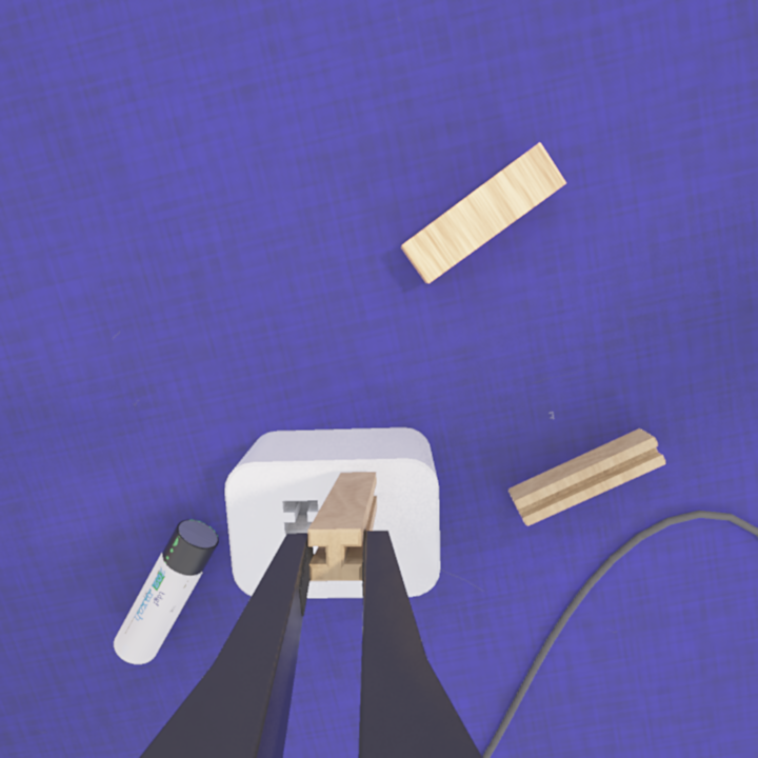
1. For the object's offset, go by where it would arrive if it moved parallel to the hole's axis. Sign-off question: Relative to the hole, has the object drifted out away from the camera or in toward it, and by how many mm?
In toward the camera, 20.7 mm
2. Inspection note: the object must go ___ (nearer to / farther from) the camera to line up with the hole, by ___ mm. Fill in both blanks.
Farther from, 20.7 mm
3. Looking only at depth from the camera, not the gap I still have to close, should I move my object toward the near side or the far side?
Toward the far side.
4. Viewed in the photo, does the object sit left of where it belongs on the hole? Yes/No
No
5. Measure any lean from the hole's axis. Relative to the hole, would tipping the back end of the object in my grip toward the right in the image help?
Yes
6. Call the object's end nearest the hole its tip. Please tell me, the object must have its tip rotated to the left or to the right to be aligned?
To the left.
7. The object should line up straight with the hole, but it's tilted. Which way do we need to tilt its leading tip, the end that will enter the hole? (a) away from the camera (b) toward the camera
b
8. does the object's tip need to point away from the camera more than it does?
no
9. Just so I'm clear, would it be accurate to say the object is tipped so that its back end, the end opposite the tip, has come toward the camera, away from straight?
Yes
